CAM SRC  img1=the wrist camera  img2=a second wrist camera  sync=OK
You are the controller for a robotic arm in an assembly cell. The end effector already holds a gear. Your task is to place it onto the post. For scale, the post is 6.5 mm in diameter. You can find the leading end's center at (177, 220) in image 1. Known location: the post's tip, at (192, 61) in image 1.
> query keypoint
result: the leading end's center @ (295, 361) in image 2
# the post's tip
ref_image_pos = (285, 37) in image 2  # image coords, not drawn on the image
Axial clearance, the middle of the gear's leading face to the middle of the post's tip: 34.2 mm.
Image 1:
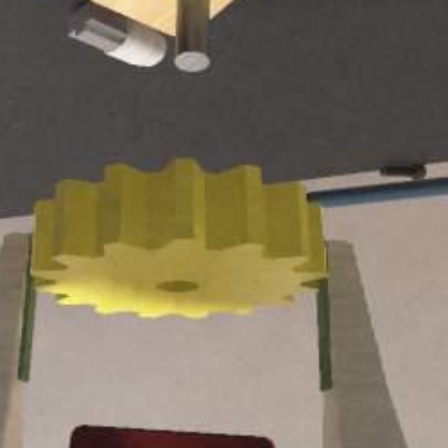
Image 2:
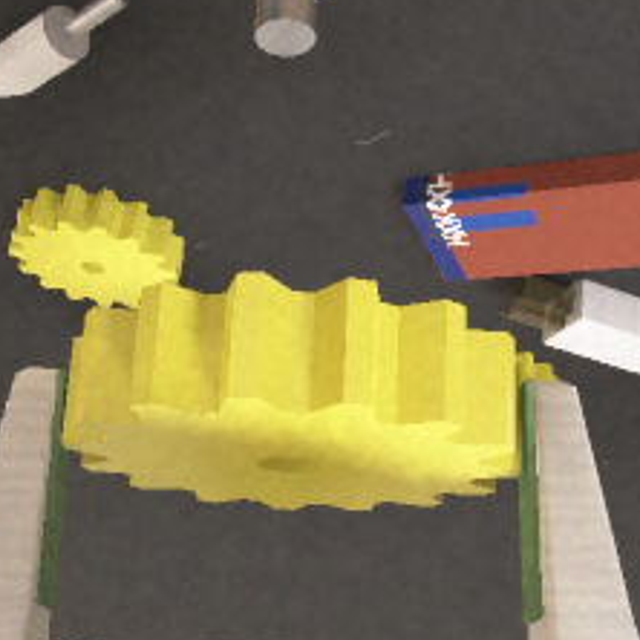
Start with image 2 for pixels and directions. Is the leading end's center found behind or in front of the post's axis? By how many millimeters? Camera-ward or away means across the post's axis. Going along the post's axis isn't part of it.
behind, 6.8 mm

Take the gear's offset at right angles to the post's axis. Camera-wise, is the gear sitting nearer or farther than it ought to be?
farther

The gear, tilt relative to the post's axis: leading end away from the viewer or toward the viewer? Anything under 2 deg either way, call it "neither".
neither

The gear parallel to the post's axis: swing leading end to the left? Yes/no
yes
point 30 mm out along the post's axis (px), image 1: (189, 212)
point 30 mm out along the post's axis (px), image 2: (277, 298)
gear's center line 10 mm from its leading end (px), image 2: (290, 455)
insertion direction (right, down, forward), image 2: [0.03, -0.96, 0.29]
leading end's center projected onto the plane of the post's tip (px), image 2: (302, 75)
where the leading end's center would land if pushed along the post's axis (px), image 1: (181, 39)

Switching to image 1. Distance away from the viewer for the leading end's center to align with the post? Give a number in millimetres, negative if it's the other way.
6.8
